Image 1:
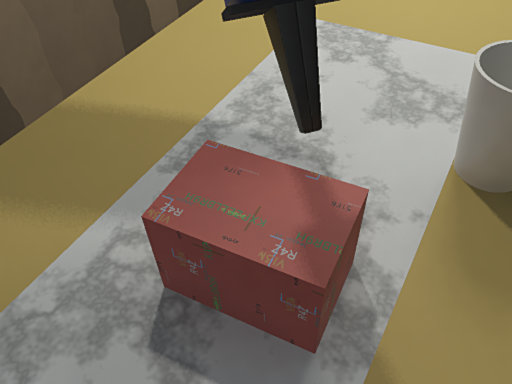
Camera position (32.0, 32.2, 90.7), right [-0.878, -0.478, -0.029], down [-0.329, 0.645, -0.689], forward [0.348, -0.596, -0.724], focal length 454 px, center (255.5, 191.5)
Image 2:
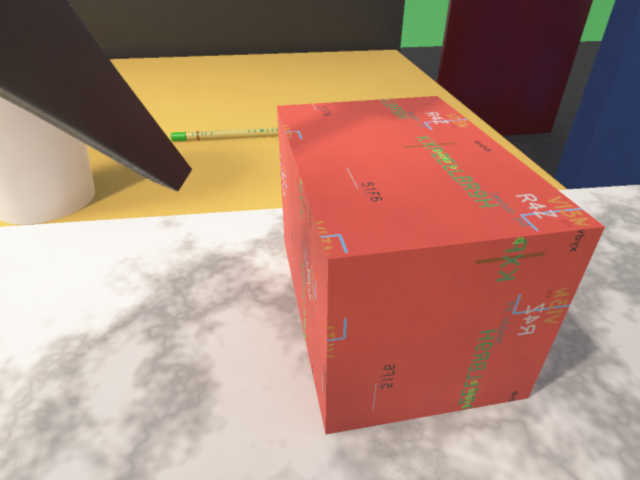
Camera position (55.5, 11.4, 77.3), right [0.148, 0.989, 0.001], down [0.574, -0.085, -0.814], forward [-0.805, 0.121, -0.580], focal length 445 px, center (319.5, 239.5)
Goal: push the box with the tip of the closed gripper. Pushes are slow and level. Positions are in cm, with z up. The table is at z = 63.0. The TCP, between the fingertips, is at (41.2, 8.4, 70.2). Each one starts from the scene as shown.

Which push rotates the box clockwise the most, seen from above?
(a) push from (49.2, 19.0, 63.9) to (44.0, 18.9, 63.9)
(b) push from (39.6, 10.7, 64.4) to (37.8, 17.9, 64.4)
(b)

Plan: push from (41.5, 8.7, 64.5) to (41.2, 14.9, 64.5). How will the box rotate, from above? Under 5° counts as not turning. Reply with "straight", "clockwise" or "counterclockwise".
straight

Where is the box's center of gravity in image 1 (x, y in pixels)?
(258, 241)

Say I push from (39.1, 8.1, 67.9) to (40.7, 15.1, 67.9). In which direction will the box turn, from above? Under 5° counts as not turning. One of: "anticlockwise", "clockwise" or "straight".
straight

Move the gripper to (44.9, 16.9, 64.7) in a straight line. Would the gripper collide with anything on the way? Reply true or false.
true
